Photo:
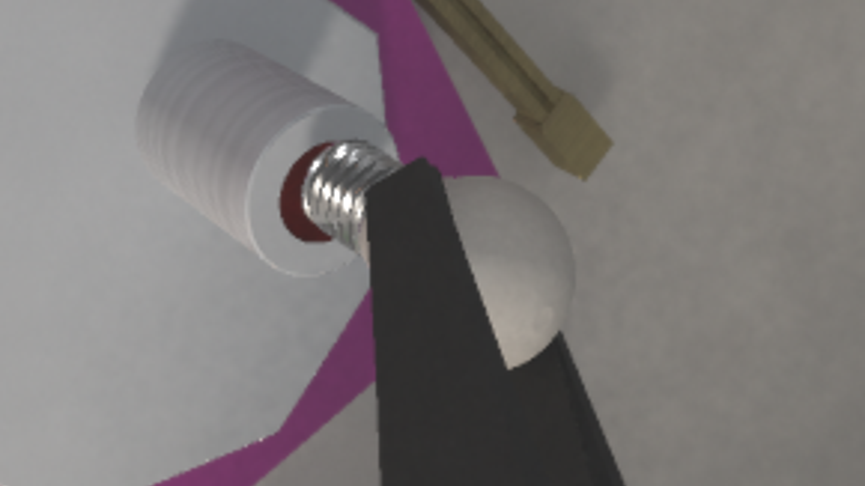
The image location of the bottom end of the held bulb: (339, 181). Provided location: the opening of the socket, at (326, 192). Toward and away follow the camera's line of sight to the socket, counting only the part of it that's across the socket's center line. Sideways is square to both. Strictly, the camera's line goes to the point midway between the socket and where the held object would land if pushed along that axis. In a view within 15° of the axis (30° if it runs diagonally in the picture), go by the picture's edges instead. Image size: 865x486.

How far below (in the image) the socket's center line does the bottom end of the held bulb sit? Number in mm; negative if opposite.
-2

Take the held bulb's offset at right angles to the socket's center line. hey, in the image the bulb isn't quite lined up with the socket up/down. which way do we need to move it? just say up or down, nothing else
down

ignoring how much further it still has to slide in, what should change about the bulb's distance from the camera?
make it farther

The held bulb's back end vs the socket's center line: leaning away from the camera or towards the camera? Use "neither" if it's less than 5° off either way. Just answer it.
Away

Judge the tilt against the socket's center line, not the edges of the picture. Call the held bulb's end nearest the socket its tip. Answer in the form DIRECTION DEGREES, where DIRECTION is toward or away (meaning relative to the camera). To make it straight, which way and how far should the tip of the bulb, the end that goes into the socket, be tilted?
away 6
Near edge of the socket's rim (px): (289, 169)
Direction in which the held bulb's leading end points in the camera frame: [-0.45, -0.42, 0.79]
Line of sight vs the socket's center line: 39°
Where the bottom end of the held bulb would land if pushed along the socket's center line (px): (328, 174)
